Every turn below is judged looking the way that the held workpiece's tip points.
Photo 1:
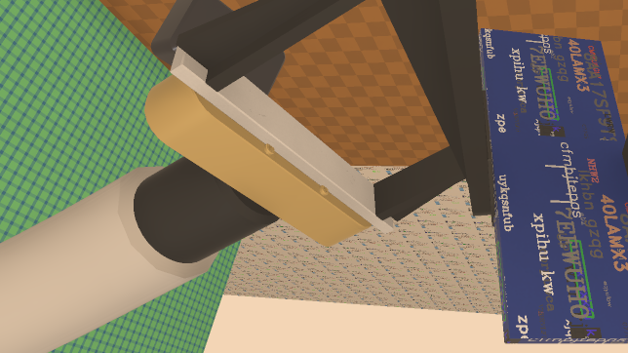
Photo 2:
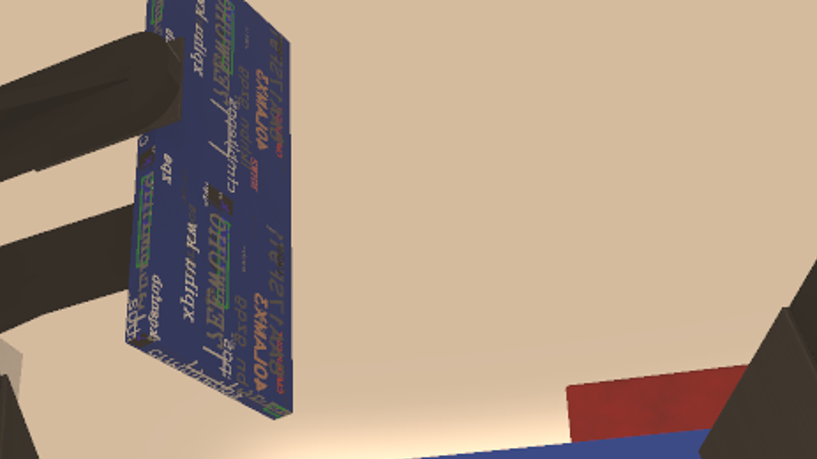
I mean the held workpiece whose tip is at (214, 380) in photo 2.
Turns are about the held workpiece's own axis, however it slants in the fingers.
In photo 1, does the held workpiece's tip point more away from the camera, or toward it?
Away
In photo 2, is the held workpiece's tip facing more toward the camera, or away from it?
Toward
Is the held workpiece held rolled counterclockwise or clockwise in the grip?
Clockwise
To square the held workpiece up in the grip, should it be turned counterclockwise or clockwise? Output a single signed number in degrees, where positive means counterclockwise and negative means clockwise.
15.2
